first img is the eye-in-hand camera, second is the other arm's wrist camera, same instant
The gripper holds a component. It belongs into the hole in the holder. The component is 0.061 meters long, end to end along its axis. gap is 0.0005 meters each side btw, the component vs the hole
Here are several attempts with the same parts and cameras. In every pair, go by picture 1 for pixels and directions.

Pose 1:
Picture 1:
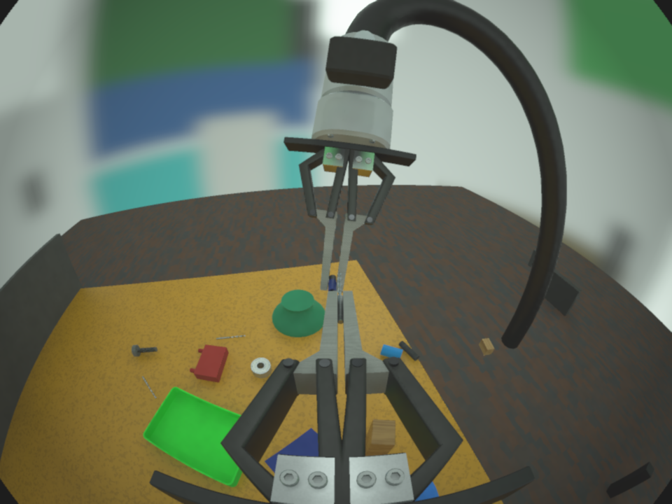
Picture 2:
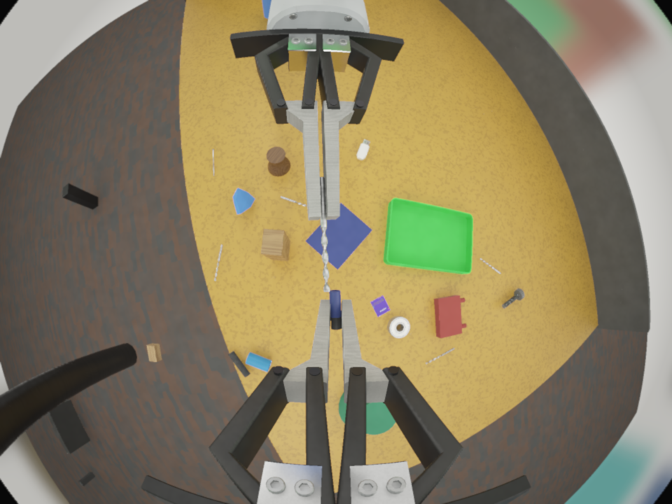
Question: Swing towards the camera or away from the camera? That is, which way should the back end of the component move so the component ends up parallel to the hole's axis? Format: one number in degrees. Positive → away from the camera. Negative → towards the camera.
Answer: 0.0

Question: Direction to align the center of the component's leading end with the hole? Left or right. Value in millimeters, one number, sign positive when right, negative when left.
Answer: -6.0

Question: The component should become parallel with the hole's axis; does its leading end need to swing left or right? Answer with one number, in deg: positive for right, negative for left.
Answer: 0.0
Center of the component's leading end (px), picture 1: [339, 273]
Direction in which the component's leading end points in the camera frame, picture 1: [0.01, -0.37, 0.93]

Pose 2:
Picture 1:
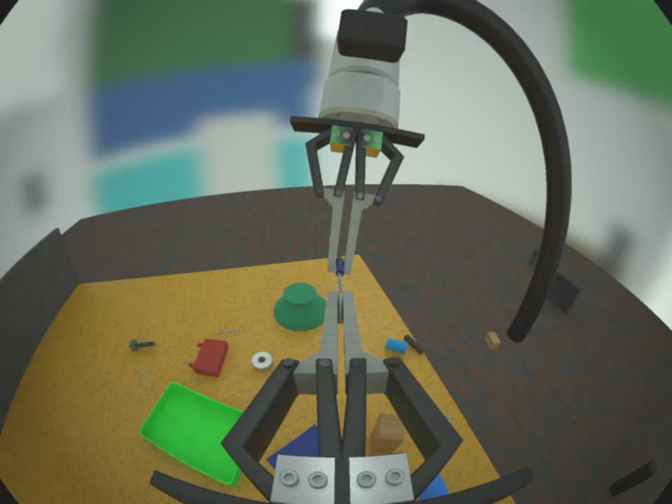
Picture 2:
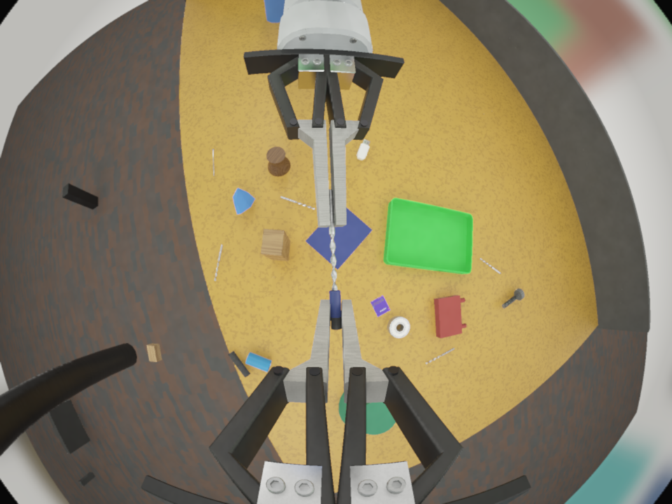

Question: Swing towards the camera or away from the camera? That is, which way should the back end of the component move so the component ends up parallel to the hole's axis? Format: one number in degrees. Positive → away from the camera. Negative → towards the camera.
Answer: 0.0

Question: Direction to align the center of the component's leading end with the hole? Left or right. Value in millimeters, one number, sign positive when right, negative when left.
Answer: 0.0

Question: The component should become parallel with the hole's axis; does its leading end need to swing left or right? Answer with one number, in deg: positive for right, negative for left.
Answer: 0.0
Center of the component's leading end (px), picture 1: [339, 273]
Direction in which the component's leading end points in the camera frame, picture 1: [0.01, -0.37, 0.93]

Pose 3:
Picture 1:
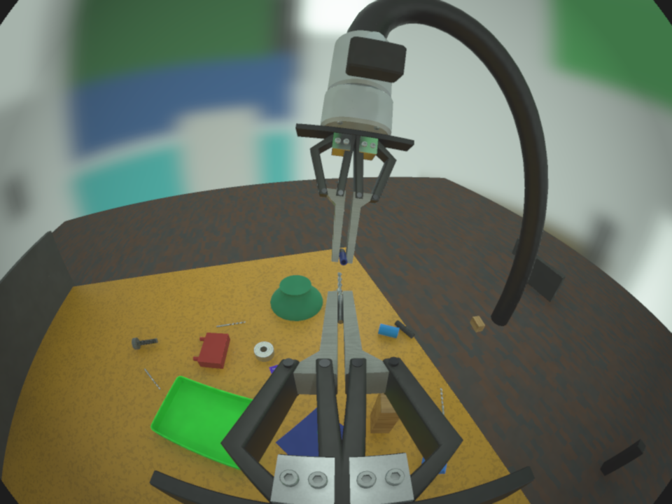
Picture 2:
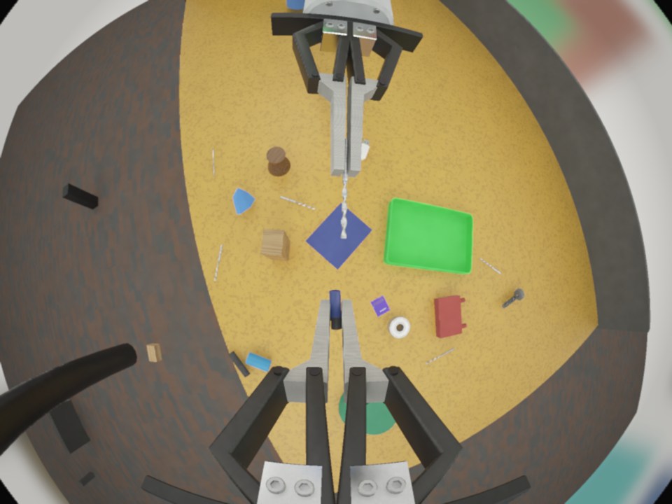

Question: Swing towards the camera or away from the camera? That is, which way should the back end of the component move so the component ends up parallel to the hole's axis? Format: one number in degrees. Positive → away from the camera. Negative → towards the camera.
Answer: 2.1

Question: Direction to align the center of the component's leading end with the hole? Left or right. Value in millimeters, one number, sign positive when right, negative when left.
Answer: 4.9

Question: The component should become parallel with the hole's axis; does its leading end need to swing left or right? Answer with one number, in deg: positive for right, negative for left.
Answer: -3.7
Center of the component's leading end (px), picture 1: [339, 273]
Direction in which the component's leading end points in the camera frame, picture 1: [0.01, -0.37, 0.93]

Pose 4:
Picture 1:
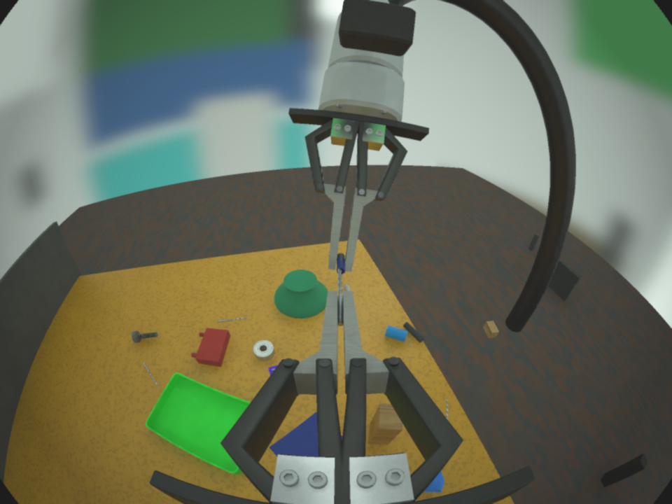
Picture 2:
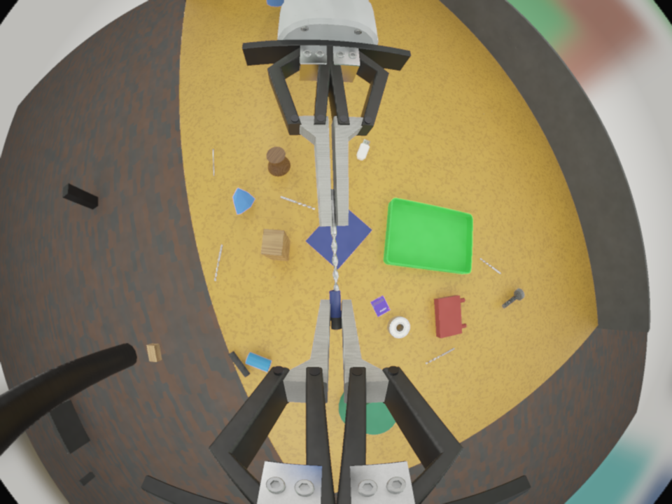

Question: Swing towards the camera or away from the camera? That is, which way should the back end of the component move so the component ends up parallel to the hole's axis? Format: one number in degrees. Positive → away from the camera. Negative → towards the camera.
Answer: 0.0

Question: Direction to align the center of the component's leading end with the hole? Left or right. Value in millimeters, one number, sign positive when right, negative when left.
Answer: 0.8

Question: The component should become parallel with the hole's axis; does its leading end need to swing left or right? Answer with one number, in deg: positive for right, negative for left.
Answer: -0.1
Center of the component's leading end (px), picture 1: [340, 269]
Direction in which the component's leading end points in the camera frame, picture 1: [0.01, -0.45, 0.89]

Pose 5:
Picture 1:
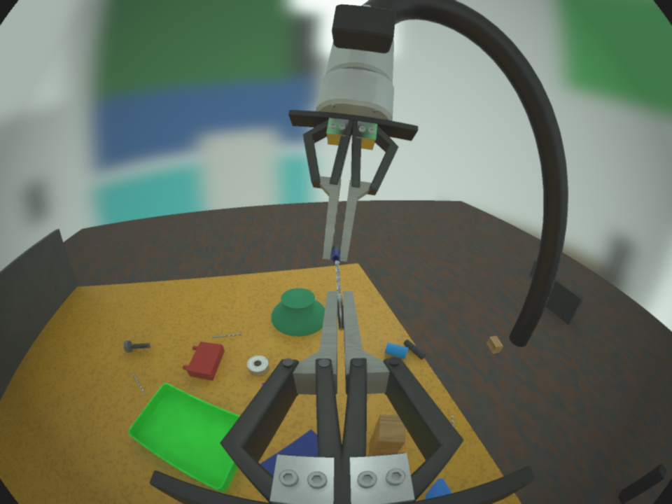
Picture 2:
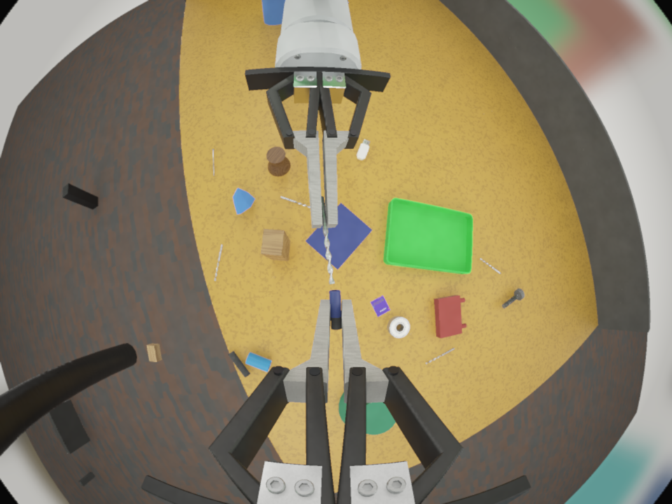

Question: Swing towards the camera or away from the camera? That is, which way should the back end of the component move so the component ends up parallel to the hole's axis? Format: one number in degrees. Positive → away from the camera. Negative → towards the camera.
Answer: -20.0

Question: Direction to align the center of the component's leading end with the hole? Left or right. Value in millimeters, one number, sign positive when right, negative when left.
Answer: -1.3

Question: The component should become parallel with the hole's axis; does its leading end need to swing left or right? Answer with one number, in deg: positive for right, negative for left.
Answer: 2.8
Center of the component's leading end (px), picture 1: [337, 261]
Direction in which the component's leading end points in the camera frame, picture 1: [-0.03, -0.62, 0.79]
